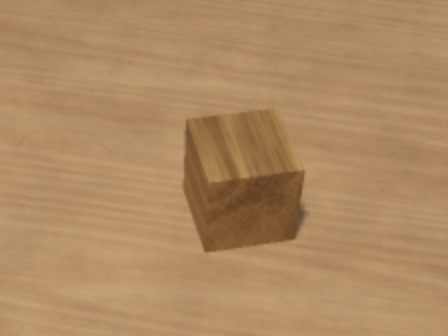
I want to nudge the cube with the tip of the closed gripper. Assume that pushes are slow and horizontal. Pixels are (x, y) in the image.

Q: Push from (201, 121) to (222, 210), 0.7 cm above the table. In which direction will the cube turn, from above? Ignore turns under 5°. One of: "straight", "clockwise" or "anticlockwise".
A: anticlockwise
